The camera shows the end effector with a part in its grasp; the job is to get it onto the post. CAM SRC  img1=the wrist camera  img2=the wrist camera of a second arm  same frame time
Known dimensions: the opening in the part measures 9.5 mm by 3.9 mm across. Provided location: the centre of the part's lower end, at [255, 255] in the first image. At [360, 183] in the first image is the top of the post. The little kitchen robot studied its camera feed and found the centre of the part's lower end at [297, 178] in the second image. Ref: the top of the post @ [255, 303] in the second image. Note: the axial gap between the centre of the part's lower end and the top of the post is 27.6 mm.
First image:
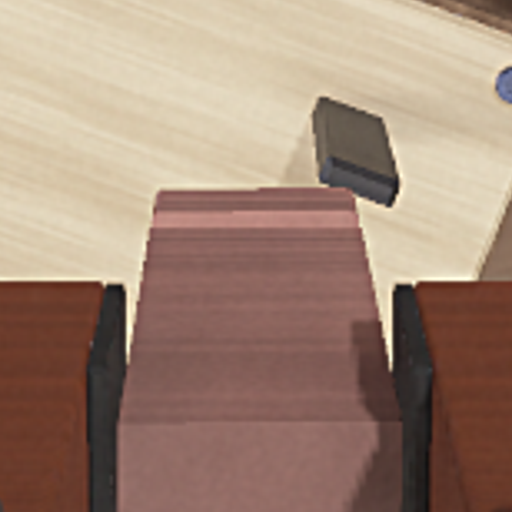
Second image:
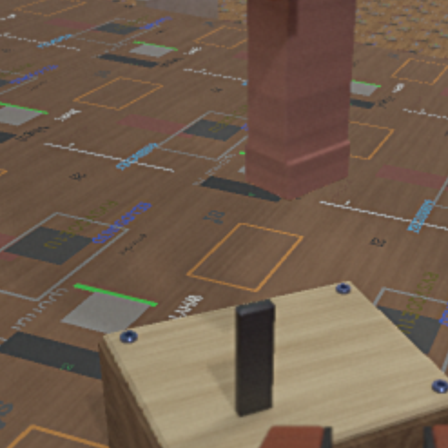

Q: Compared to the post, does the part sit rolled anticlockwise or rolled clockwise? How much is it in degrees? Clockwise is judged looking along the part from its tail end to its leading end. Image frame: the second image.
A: 20.5 degrees anticlockwise

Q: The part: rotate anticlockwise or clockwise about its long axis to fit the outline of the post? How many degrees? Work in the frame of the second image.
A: 20.5 degrees clockwise

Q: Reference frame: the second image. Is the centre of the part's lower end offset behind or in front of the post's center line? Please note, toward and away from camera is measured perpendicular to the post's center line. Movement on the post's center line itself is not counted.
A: behind

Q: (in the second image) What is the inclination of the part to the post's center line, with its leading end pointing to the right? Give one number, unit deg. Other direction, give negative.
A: 0.5
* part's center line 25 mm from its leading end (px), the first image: [256, 348]
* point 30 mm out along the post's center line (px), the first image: [376, 268]
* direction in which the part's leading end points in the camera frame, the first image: [-0.01, -0.19, 0.98]
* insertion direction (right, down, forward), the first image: [0.00, -0.19, 0.98]
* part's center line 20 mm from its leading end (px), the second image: [300, 89]
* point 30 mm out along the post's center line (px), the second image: [256, 182]
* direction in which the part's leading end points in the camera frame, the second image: [-0.08, 0.84, 0.54]
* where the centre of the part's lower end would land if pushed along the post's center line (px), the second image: [293, 286]
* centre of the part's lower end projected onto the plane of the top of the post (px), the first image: [255, 179]
